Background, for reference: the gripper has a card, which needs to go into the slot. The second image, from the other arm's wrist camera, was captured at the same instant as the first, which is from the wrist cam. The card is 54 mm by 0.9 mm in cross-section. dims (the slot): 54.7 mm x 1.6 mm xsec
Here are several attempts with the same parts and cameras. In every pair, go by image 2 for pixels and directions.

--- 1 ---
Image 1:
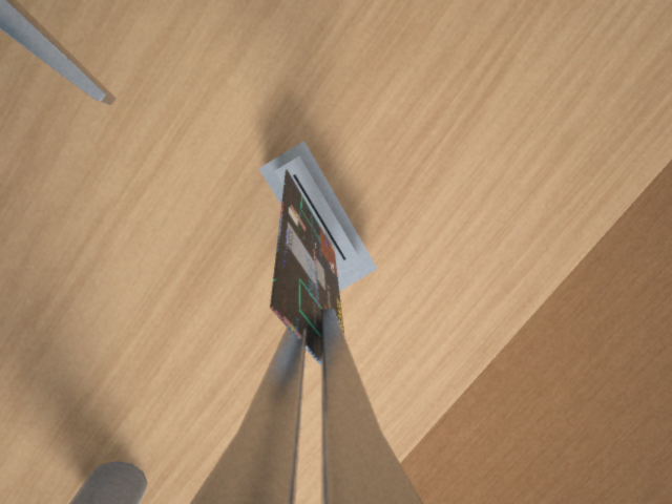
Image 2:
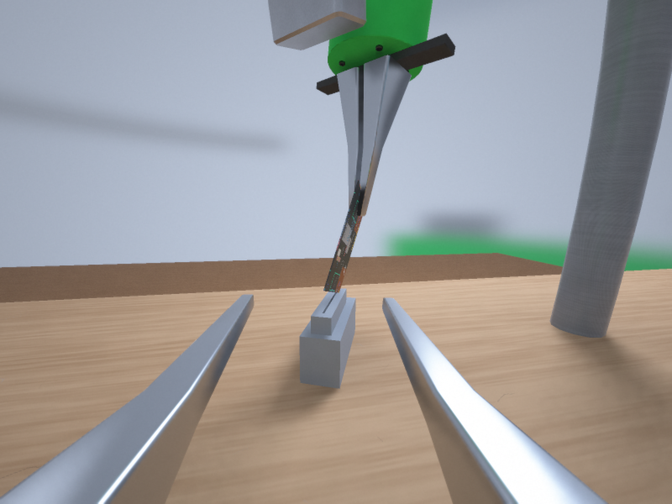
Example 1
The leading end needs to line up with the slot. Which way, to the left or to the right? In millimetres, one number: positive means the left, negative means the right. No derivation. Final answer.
0.8
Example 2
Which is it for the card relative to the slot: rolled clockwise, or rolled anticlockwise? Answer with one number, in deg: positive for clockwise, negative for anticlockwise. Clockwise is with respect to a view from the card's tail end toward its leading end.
4
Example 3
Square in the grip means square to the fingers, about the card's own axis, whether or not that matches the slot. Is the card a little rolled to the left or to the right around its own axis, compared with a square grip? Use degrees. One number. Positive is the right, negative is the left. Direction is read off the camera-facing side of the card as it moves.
28

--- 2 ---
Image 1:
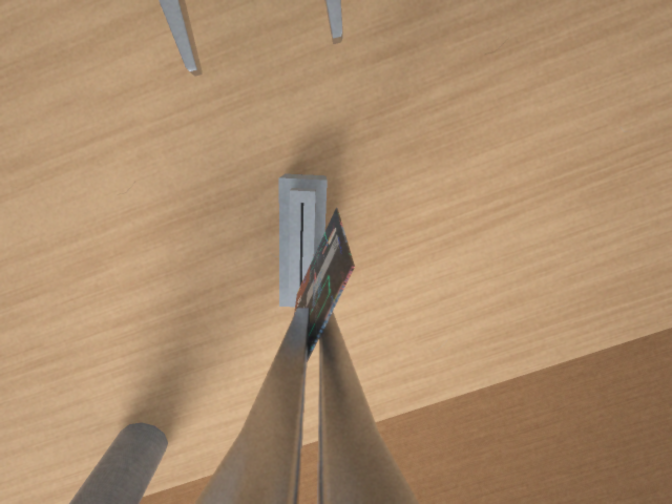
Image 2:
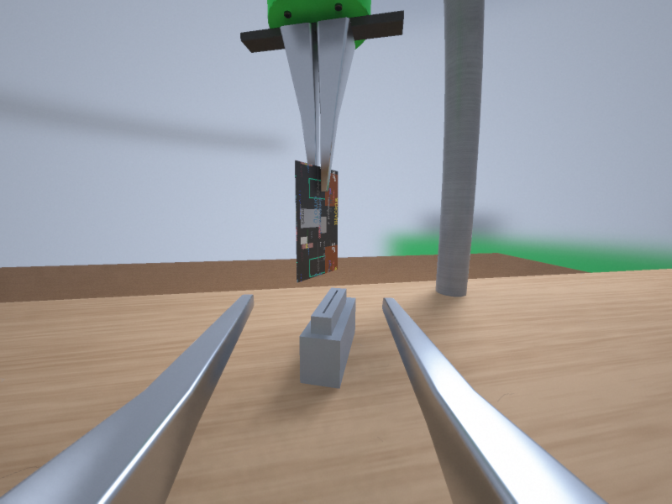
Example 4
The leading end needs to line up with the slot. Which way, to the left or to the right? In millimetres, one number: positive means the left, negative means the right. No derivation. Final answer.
-9.9
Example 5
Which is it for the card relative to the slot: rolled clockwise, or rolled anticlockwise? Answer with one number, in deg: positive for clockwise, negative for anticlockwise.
21
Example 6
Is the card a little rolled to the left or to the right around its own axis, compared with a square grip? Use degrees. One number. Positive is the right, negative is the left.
-21

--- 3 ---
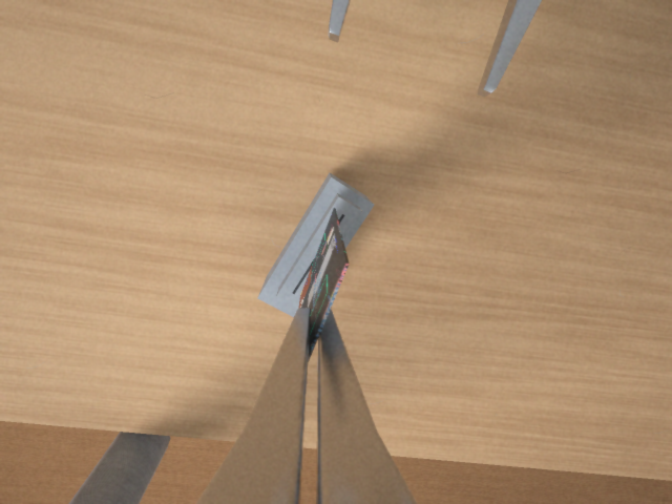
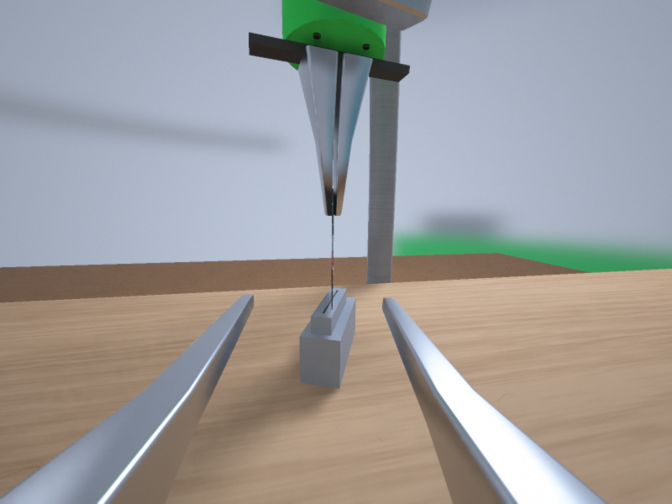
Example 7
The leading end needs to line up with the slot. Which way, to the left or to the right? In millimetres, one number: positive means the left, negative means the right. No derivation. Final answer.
1.0
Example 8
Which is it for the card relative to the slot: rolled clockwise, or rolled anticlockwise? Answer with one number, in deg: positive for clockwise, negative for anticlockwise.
-11
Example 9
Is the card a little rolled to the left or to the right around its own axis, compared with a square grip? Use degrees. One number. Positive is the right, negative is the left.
-18

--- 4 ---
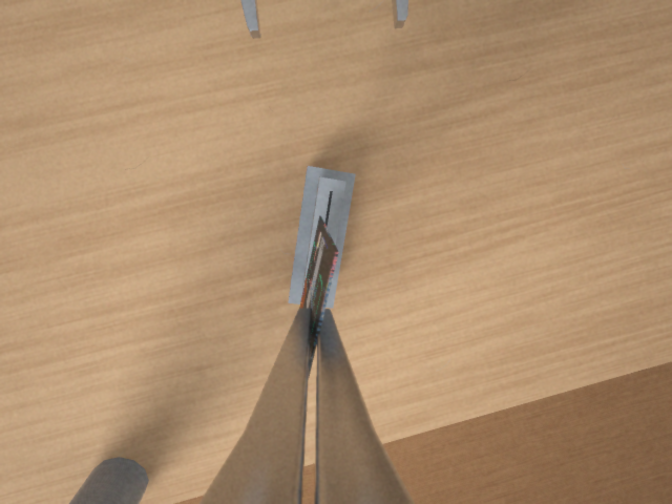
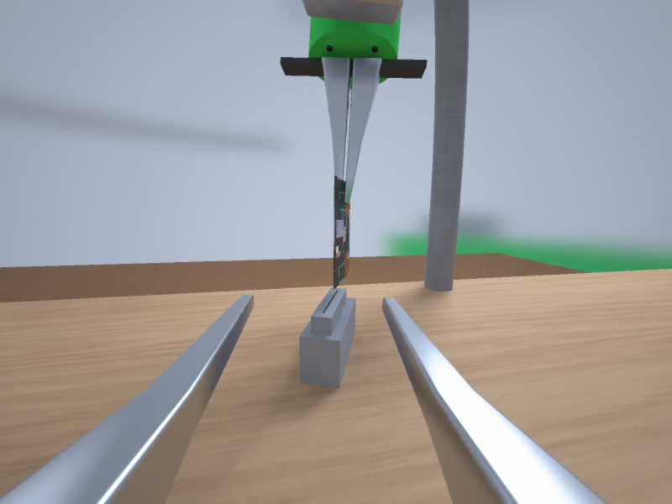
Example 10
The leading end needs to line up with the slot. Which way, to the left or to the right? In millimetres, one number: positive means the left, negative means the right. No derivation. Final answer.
9.2
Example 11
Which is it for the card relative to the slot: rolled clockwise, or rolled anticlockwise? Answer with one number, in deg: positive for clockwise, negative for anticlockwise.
4
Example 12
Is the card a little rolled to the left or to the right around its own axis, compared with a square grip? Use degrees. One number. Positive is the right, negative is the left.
-10

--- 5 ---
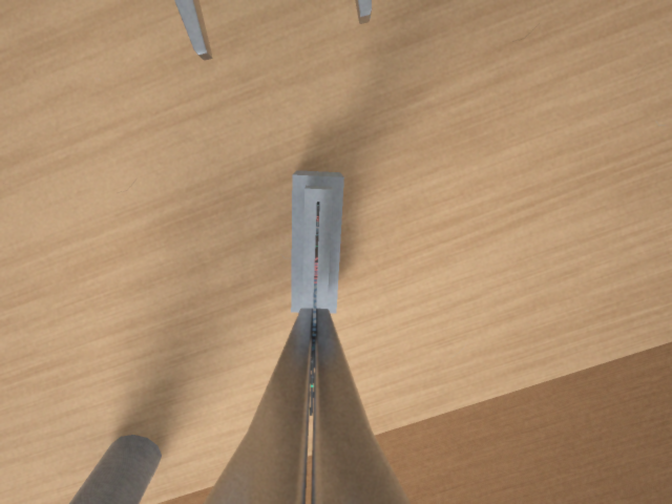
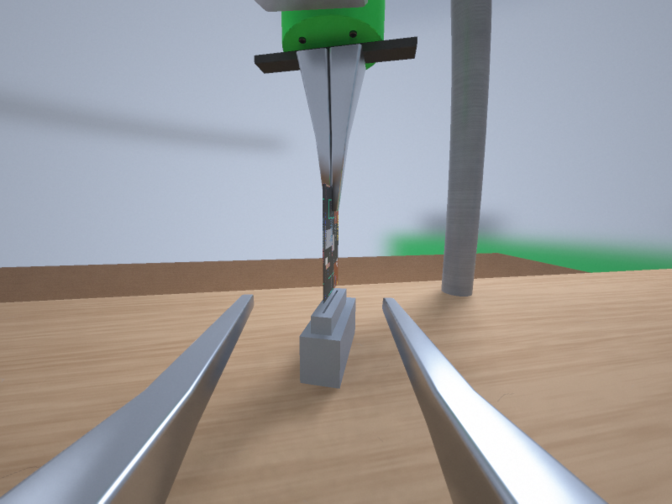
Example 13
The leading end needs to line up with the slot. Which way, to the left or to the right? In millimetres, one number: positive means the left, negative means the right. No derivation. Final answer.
0.0
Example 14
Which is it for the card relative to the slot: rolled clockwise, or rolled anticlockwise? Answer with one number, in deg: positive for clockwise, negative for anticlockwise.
0
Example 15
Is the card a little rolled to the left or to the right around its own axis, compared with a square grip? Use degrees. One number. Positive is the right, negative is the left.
0
